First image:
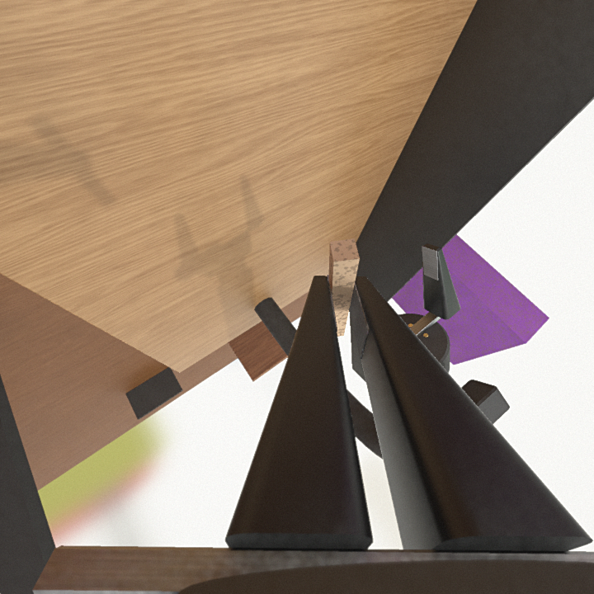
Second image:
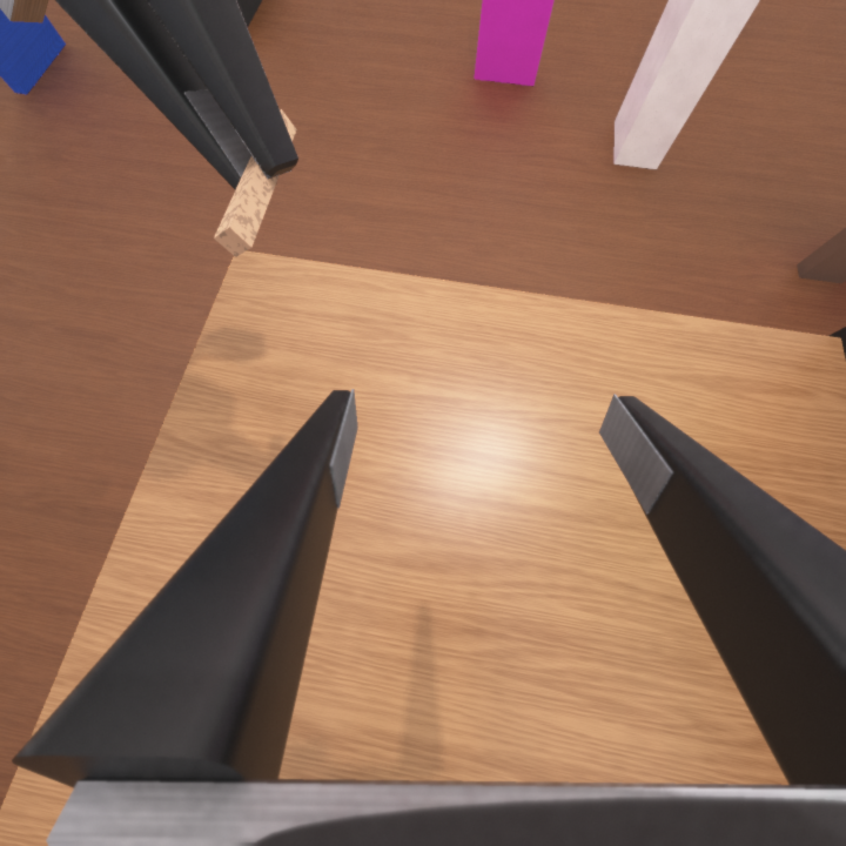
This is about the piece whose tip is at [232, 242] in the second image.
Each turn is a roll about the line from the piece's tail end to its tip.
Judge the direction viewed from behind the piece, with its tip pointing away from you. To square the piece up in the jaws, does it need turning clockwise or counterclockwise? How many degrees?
clockwise, 6 deg

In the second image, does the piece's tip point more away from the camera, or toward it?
toward

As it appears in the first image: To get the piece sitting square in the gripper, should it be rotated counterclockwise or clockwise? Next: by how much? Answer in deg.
clockwise, 6 deg

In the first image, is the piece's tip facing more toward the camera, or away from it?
away
